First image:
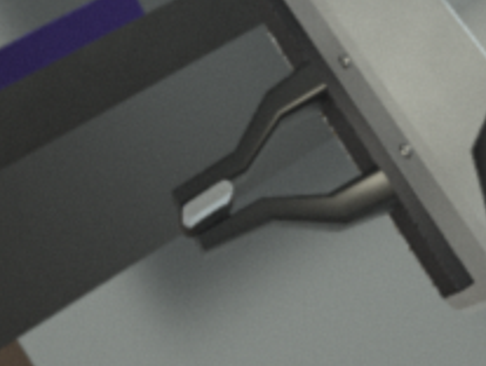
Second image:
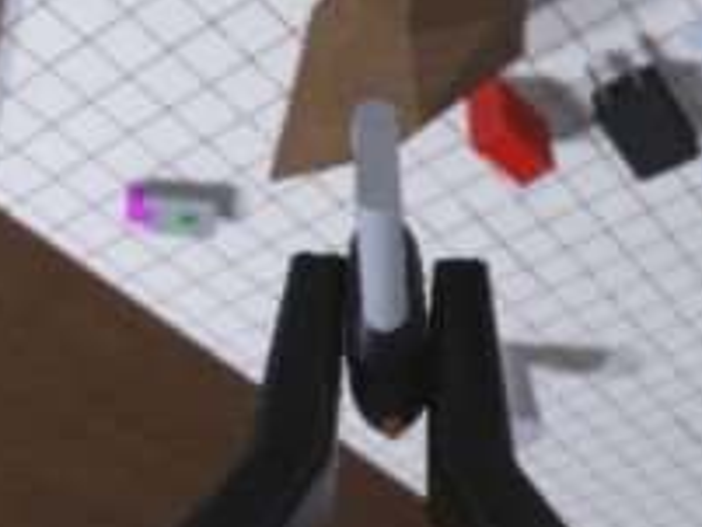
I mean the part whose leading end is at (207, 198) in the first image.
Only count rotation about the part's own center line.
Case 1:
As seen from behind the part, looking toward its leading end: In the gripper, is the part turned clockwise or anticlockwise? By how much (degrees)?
Clockwise, 4°
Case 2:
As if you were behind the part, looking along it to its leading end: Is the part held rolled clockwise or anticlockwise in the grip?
Clockwise
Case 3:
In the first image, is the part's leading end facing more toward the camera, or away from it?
Toward
